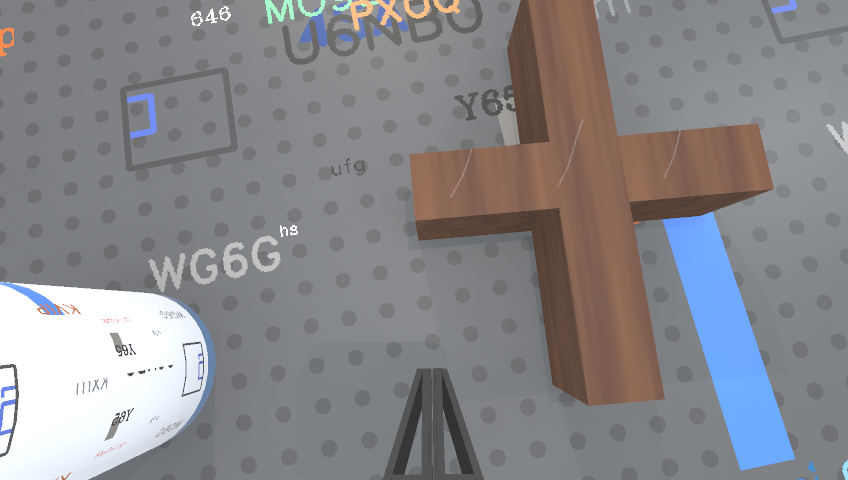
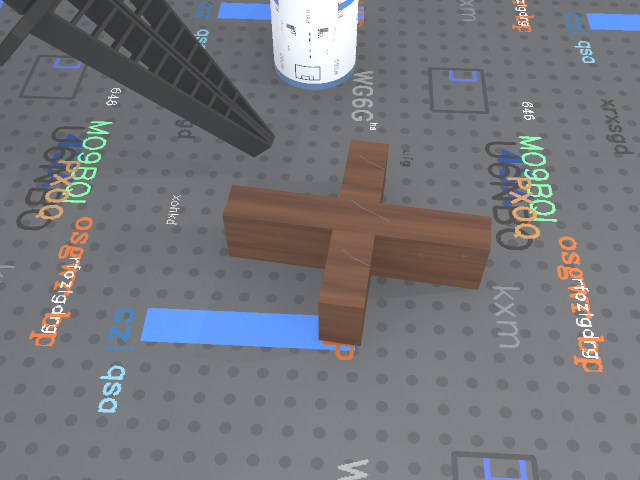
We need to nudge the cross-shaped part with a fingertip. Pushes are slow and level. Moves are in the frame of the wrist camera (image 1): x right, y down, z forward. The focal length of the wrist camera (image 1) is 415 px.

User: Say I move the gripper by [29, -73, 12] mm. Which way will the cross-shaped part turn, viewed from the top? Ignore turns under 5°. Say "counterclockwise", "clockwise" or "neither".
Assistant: clockwise
